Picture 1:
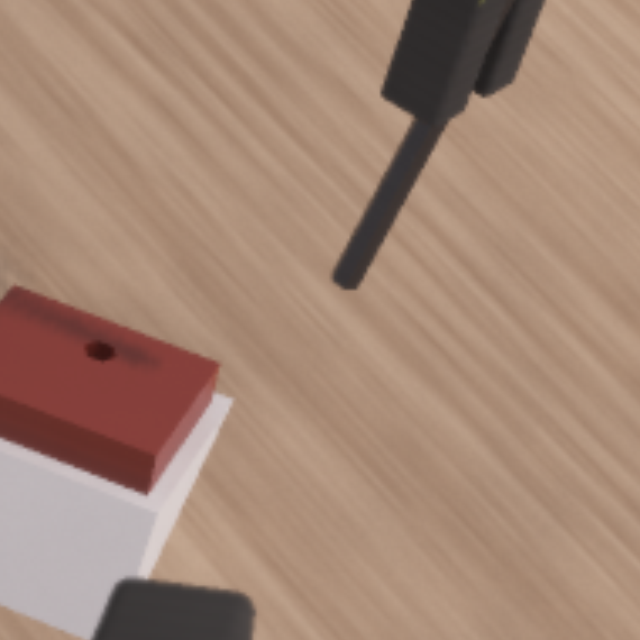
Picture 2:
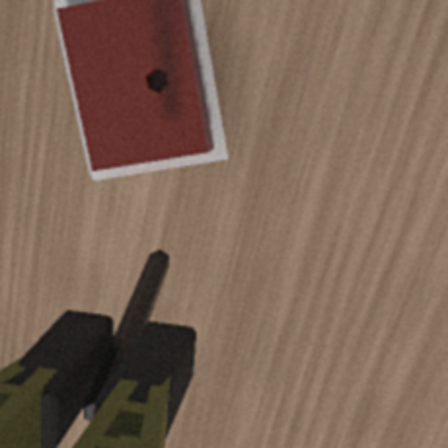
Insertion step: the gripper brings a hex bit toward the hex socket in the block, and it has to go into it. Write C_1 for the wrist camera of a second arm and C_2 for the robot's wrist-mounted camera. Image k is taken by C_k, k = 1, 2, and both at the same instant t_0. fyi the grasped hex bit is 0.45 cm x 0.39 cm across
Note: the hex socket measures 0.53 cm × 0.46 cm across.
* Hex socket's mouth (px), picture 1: x=99, y=351
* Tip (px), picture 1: x=344, y=281
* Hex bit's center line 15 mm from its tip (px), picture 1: x=388, y=199
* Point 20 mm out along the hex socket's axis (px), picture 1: x=121, y=241
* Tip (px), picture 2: x=159, y=259
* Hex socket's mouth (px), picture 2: x=157, y=80
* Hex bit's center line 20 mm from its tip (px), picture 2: x=140, y=306
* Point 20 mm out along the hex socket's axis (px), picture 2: x=132, y=83
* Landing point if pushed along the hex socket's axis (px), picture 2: x=187, y=231
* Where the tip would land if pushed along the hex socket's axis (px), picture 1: x=303, y=428
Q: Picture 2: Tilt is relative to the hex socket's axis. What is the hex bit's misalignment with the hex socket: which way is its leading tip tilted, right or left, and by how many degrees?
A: Left, 3.3 degrees
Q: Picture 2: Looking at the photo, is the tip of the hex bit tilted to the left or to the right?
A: To the left.
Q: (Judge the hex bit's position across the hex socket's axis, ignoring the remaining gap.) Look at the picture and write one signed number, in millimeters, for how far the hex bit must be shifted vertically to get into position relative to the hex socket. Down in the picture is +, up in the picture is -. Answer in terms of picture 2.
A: -32.7 mm
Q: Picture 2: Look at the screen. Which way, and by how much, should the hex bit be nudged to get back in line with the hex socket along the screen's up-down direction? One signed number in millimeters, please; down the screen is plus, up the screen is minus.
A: -32.7 mm
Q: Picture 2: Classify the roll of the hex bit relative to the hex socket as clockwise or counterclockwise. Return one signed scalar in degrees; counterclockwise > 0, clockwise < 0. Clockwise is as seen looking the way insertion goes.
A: -15.6
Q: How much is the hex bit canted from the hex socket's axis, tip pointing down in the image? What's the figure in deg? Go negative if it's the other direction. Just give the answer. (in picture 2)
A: -10.4
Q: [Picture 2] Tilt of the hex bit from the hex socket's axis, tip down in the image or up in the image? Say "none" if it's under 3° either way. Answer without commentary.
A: Up
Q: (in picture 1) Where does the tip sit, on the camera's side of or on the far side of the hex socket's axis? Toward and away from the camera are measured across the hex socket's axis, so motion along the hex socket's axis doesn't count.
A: Camera's side
